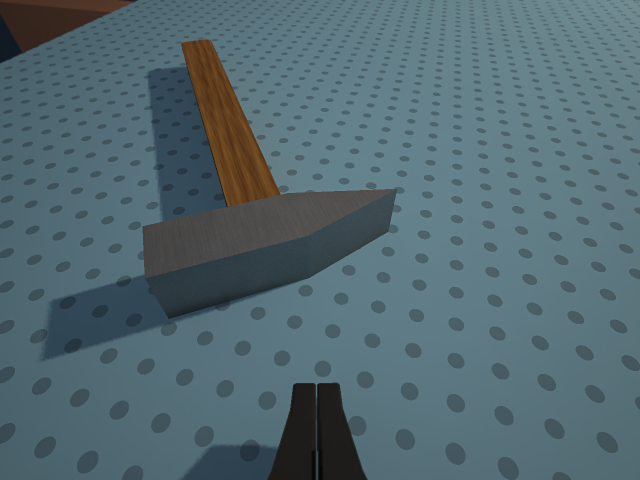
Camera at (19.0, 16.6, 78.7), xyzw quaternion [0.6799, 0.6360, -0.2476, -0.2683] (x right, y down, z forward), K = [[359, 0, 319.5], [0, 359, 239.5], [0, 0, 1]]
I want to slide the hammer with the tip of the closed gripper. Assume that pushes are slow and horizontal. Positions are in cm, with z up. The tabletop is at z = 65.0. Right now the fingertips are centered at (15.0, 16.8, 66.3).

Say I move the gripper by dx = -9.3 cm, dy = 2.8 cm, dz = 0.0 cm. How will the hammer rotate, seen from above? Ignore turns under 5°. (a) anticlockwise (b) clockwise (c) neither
a
